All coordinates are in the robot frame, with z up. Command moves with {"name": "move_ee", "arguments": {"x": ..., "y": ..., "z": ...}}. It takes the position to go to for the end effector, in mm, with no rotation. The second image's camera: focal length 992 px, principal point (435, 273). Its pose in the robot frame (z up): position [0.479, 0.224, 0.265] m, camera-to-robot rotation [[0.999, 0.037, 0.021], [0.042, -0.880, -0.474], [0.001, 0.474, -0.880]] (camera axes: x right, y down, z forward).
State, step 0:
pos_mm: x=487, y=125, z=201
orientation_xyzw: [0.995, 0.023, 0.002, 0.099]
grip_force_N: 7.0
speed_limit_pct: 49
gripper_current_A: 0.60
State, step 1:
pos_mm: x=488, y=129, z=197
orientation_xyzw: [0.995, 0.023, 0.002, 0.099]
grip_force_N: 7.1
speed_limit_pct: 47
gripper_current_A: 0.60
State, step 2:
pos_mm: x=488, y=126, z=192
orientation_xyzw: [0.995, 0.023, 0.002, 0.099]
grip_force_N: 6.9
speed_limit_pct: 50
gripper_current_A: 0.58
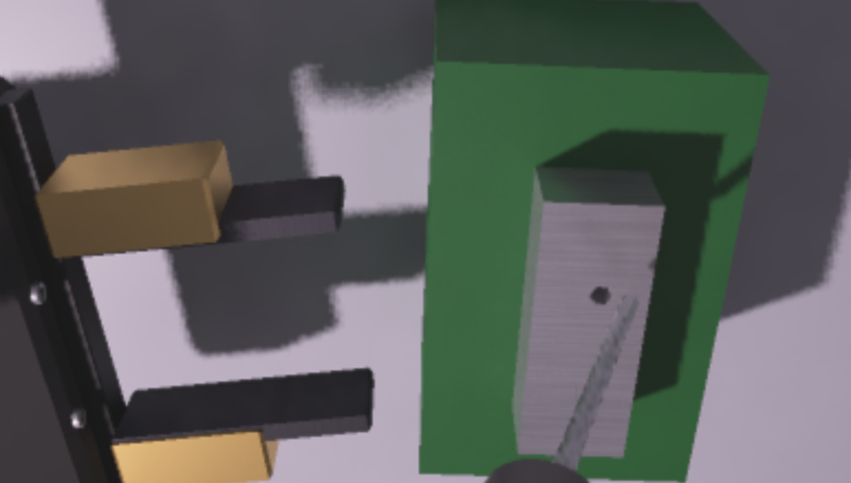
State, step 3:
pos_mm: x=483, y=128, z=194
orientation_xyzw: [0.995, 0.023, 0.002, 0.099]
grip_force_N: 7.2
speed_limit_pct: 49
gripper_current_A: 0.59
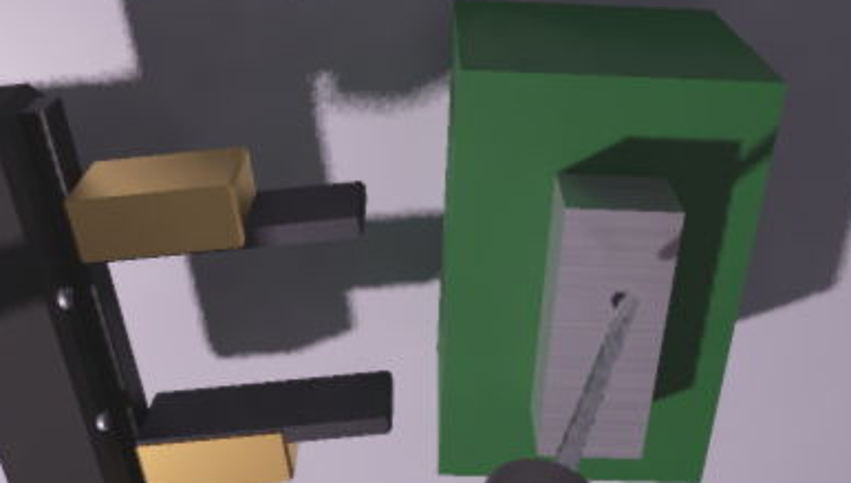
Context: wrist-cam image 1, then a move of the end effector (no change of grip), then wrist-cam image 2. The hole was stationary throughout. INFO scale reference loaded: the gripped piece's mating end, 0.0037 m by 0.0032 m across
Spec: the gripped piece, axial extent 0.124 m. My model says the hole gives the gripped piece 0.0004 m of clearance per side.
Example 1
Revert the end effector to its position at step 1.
{"name": "move_ee", "arguments": {"x": 488, "y": 129, "z": 197}}
